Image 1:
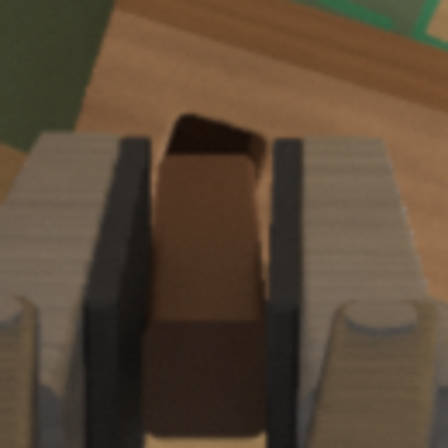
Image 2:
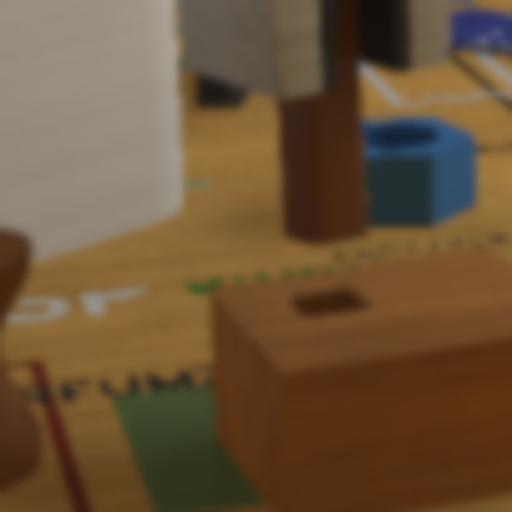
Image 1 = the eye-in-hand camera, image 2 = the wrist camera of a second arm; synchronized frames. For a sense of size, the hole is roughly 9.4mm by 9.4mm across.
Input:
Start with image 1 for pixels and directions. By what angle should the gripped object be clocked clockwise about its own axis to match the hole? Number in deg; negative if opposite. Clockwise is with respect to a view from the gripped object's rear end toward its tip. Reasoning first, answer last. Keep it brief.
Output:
Across its tip, its midline runs from (157, 201) to (254, 201)
Matched to the hole, that would run from (159, 187) to (252, 215)
So it's rolled about 17° counterclockwise
So: 17
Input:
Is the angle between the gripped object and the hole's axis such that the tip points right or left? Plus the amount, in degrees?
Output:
Left, 2 deg
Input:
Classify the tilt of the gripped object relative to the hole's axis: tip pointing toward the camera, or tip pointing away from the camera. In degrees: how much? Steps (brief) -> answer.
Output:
Tip at (205, 201)
30 mm back along its center line: (206, 307)
If it were straight, that would be at (188, 338)
The difference has a component of 32.6 px toward the camera
At about 11.38 px/mm, that's 32.6 / 11.38 = 2.9 mm
Its rear end leans asin(2.9 / 30) = 6° that way, so its tip points away from the camera
So: Away, 6 deg
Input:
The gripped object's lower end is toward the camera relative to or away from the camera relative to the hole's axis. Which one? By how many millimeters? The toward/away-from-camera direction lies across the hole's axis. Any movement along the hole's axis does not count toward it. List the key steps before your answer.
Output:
Image 1: tip at (205, 201), hole at (209, 167)
Image 2: tip at (325, 236), hole at (328, 301)
Let g be the gap along the axis, d the offset away from image 1's camera, and s the offset to the right in image 1
s ≈ 0.0 mm
In image 1 it looks 3.2 mm out along the axis: 0.35 g + 0.93 d = 3.2
In image 2 it looks 8.9 mm out along the axis: 0.94 g - 0.29 d + 0.16 s = 8.9
Solving: g = 9.4 mm, d = -0.1 mm
So: Toward, 0.1 mm
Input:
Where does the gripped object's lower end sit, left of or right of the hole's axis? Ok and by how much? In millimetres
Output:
0.0 mm
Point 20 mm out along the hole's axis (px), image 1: (200, 246)
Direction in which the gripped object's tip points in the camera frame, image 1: [-0.07, -0.20, 0.98]
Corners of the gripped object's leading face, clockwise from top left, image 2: (279, 237), (333, 226), (372, 236), (317, 247)
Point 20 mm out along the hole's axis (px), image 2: (323, 162)
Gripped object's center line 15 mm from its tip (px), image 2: (320, 129)
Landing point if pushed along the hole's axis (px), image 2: (328, 301)
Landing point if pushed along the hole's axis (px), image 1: (210, 166)
